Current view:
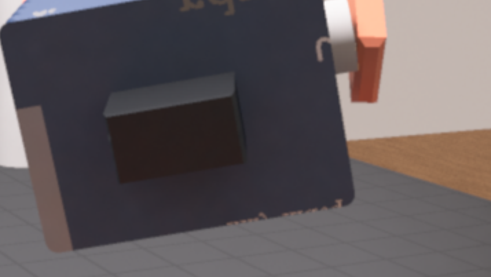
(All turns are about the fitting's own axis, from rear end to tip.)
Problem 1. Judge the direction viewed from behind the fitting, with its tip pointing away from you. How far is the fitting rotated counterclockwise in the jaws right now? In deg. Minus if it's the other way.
-11

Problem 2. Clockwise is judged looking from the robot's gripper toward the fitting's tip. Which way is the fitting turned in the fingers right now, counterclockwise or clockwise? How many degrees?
11° clockwise

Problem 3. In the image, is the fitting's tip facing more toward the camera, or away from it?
Toward

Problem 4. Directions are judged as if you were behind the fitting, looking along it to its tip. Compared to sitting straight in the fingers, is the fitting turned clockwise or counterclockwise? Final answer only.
Clockwise

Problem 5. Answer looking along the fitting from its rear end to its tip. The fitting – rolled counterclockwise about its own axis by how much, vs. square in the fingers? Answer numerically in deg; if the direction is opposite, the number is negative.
-11
